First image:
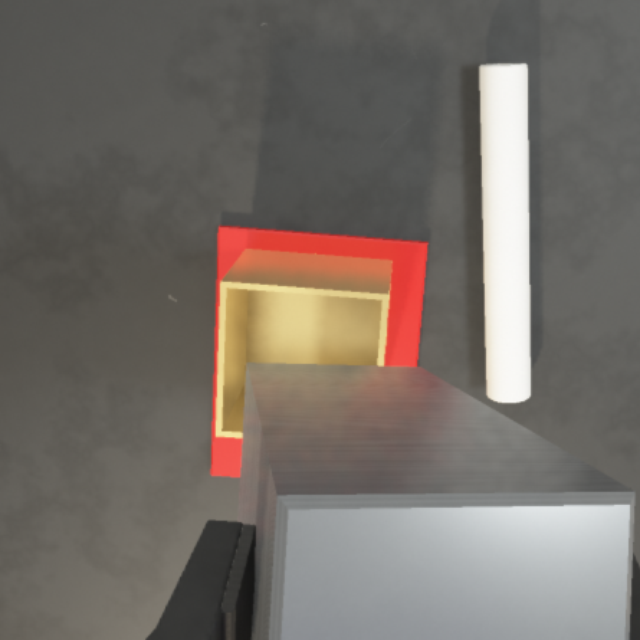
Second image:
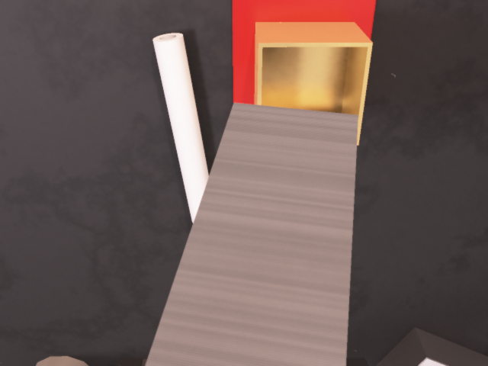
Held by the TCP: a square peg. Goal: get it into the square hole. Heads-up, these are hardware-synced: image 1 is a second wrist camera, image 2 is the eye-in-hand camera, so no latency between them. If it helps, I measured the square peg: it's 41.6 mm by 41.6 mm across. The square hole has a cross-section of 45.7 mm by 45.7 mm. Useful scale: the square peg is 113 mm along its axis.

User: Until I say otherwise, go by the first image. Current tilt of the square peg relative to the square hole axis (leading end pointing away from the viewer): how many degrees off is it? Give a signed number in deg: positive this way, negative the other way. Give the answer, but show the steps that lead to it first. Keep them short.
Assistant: Leading end at (329, 451)
50 mm back along its center line: (363, 514)
If it were straight, that would be at (302, 584)
The difference has a component of 73.2 px toward the viewer
At about 4.9 px/mm, that's 73.2 / 4.9 = 14.9 mm
Its back end leans asin(14.9 / 50) = 17° that way, so its leading end points away from the viewer
Final answer: 17
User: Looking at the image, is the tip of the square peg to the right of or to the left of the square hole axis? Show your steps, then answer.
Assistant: Leading end at (329, 451), square hole at (300, 366)
Gap along the axis ≈ 52.1 mm
Pushed straight in, it lands at (347, 367)
Its miss has a component of 45.0 px to the right
Scale that way ≈ 3.35 px/mm
Offset = 45.0 / 3.35 = 13.4 mm
Final answer: right
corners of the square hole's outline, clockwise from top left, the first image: (226, 287), (382, 299), (371, 442), (221, 431)
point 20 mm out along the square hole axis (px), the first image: (290, 394)
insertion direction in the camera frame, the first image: [0.00, -0.22, 0.97]
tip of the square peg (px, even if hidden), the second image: (292, 152)
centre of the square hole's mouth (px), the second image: (311, 97)
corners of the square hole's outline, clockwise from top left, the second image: (262, 47), (367, 46), (355, 141), (260, 142)
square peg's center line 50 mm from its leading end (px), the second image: (271, 265)
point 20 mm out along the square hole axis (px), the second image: (317, 114)
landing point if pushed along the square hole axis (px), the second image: (281, 99)
